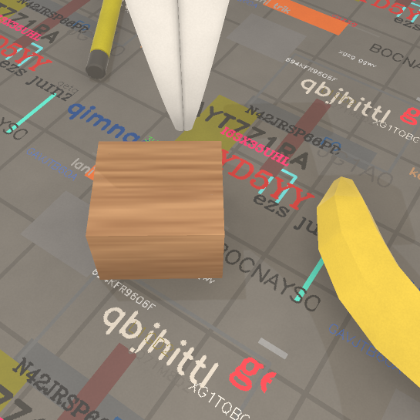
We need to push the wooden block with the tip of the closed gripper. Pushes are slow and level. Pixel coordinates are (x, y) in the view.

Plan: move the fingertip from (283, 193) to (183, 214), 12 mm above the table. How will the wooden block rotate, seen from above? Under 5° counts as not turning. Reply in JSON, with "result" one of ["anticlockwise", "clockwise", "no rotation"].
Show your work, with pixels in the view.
In the view, it goes mostly left.
The center of mass is at (160, 210). Projected to the push's height, it's at (161, 218).
The push's line passes through the center of mass.
Pushing left, through the center of mass, slides it with almost no turn.
Answer: {"result": "no rotation"}
